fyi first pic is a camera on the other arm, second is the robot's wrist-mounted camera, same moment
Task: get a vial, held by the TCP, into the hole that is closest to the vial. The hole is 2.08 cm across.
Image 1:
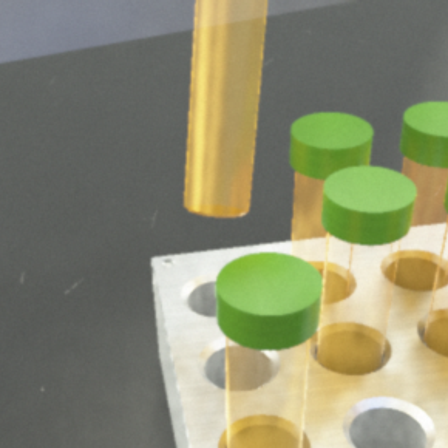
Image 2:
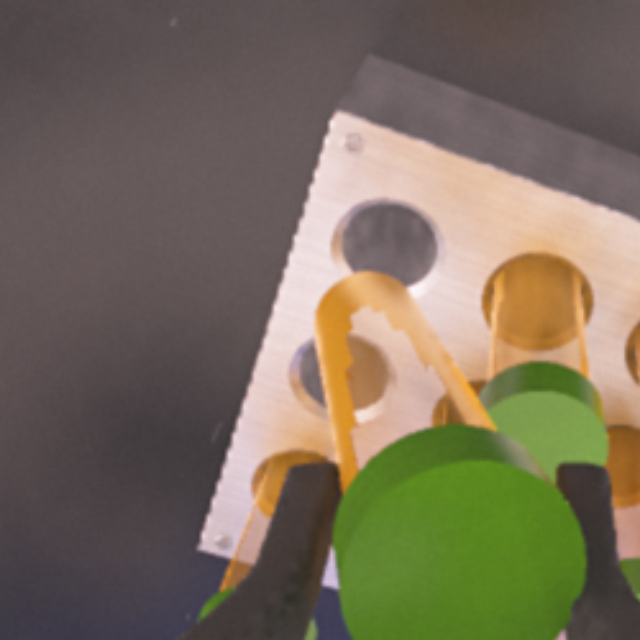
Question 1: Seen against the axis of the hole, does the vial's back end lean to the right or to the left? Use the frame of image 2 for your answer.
Right

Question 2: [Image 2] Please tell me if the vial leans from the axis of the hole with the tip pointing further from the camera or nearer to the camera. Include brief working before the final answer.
Tip at (367, 322)
50 mm back along its center line: (401, 410)
If it were straight, that would be at (315, 491)
The difference has a component of 87.0 px nearer to the camera
At about 5.8 px/mm, that's 87.0 / 5.8 = 15.0 mm
Its back end leans asin(15.0 / 50) = 17° that way, so its tip points further from the camera
=> Further

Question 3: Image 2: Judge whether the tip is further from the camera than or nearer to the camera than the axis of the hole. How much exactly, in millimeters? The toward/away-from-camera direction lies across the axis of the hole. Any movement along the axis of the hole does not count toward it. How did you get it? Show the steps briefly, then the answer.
Image 2: tip at (367, 322), hole at (388, 251)
Image 1: tip at (216, 210), hole at (218, 294)
Let g be the gap along the axis, d the offset away from image 2's camera, and s the offset to the right in image 2
s ≈ 0.0 mm
In image 2 it looks 13.8 mm out along the axis: 0.44 g + 0.9 d = 13.8
In image 1 it looks 25.4 mm out along the axis: 0.8 g - 0.59 d + 0.13 s = 25.4
Solving: g = 31.6 mm, d = -0.1 mm
=> 0.1 mm nearer
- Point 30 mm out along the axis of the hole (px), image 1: (216, 215)
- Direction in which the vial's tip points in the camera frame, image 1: [-0.07, 0.92, 0.37]
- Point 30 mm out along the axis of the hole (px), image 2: (368, 317)
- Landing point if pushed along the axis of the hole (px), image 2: (388, 251)
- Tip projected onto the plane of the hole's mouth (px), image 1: (218, 294)

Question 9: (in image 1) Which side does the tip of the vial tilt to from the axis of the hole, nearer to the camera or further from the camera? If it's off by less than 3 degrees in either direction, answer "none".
Nearer
